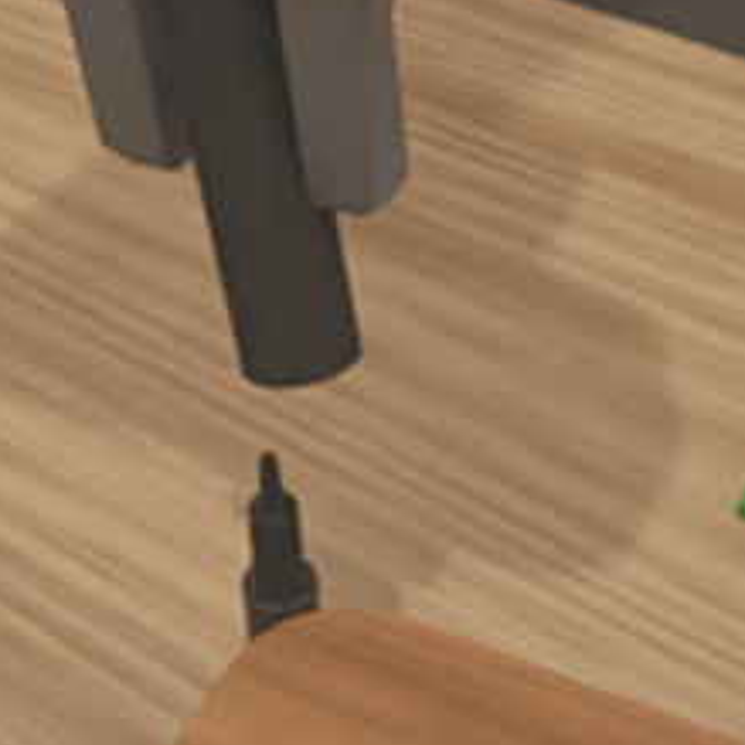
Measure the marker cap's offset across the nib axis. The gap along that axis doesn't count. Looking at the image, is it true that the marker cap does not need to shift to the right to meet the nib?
Yes
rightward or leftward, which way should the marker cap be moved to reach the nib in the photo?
leftward
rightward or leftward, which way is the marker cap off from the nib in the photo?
rightward
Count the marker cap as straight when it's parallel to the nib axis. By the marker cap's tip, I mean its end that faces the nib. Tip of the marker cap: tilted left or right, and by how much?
Right by 7°
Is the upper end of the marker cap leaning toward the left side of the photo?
Yes
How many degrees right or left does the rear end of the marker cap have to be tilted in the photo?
7° right.
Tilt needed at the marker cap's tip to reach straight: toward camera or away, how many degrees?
Away, 17°
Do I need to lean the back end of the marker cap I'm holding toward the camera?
Yes.
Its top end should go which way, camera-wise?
Toward the camera.
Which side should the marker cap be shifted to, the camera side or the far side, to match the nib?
The far side, 12 mm.
